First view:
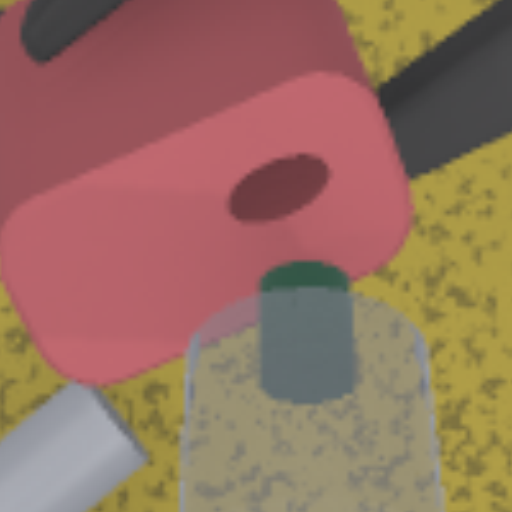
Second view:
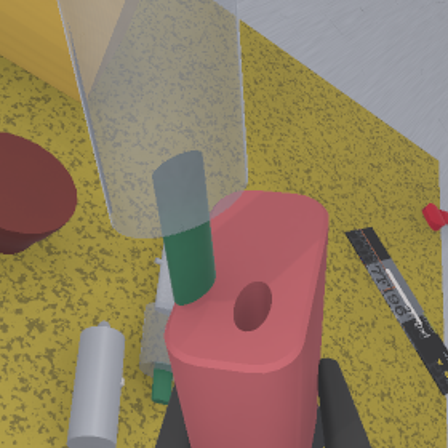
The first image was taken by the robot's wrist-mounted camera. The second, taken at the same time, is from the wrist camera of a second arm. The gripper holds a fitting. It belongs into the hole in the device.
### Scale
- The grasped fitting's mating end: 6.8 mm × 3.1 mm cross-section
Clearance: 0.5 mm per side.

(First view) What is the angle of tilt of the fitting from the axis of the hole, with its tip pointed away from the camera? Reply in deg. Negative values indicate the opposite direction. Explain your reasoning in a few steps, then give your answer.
Tip at (304, 279)
20 mm back along its center line: (309, 429)
If it were straight, that would be at (341, 408)
The difference has a component of 11.8 px farther from the camera
At about 13.81 px/mm, that's 11.8 / 13.81 = 0.9 mm
Its back end leans asin(0.9 / 20) = 3° that way, so its tip points closer to the camera
Answer: -3
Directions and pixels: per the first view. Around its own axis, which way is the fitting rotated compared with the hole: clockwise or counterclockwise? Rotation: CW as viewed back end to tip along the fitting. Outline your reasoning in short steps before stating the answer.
Across its tip, its midline runs from (259, 280) to (349, 278)
Matched to the hole, that would run from (263, 295) to (346, 264)
So it's rolled about 20° clockwise
Answer: Clockwise
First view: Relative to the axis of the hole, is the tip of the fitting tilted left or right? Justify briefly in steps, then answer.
Tip at (304, 279)
20 mm back along its center line: (309, 429)
If it were straight, that would be at (341, 408)
The difference has a component of 37.2 px left
At about 15.05 px/mm, that's 37.2 / 15.05 = 2.5 mm
Its back end leans asin(2.5 / 20) = 7° that way, so its tip points right
Answer: Right
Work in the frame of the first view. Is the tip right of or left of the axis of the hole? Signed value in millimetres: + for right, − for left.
0.0
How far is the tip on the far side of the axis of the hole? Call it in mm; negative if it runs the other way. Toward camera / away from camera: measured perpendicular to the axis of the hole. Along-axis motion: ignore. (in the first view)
+6.6
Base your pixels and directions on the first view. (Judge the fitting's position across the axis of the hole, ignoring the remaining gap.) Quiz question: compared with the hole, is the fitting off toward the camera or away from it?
Away from it
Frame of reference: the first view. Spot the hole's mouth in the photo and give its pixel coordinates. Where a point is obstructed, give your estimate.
(278, 189)
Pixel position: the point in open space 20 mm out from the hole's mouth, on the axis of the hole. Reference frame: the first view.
(313, 311)
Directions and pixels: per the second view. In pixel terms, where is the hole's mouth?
(252, 305)
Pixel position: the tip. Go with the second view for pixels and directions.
(195, 289)
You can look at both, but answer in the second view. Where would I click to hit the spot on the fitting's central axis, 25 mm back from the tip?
(159, 38)
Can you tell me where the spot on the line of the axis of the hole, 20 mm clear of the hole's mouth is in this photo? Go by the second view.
(241, 135)
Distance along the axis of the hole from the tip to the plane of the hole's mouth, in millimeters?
0.8 mm
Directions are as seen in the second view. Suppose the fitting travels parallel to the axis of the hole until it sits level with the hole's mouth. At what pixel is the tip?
(196, 294)
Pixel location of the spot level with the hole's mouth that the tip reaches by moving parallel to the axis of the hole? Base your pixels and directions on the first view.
(303, 275)
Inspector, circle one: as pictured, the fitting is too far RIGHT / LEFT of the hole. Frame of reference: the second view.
Left
